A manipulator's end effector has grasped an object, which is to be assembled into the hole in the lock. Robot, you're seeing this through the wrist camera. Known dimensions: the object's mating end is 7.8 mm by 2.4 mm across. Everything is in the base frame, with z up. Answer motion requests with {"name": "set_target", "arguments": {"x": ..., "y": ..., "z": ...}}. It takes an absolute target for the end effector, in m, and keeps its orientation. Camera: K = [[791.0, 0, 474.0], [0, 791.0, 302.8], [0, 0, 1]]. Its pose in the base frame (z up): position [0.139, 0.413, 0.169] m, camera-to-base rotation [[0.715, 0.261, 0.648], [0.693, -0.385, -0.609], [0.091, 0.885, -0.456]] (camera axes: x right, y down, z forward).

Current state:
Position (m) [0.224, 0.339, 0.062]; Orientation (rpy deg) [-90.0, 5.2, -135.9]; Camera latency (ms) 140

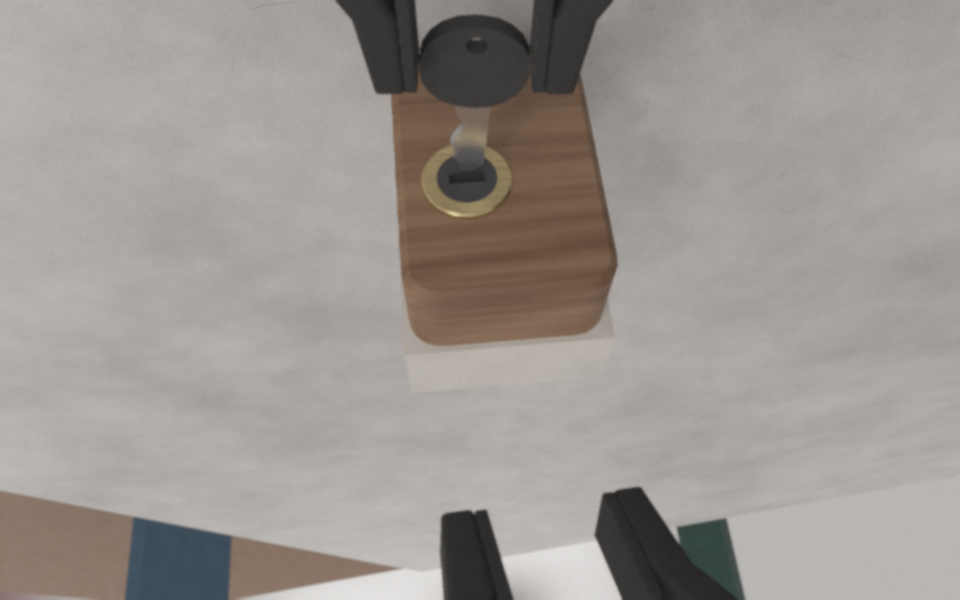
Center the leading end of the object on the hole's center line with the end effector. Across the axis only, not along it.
{"name": "set_target", "arguments": {"x": 0.224, "y": 0.339, "z": 0.065}}

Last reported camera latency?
140 ms
